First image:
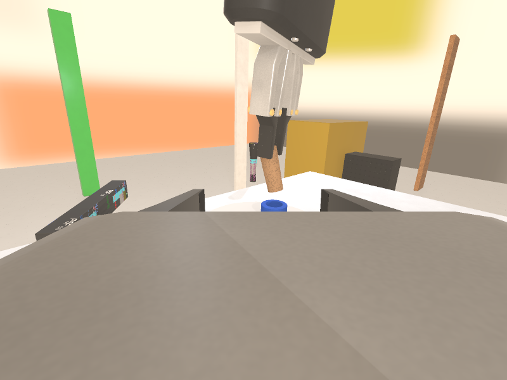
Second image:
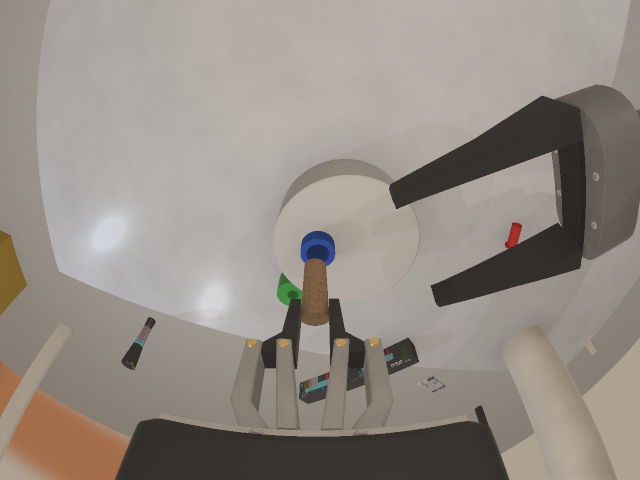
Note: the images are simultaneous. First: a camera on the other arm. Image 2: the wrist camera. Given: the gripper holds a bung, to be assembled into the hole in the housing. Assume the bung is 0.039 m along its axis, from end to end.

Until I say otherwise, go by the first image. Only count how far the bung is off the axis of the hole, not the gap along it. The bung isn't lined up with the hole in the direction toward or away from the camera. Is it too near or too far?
Too far
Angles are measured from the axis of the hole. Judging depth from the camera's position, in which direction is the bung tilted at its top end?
Away from the camera's position
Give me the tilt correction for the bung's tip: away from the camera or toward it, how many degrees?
Away from the camera, 5°
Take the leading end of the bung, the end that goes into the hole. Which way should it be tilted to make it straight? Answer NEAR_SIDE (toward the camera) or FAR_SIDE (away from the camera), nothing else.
FAR_SIDE
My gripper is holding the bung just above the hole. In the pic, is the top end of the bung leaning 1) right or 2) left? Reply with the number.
2
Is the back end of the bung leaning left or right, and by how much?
Left, 14°
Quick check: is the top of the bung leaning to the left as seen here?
Yes.
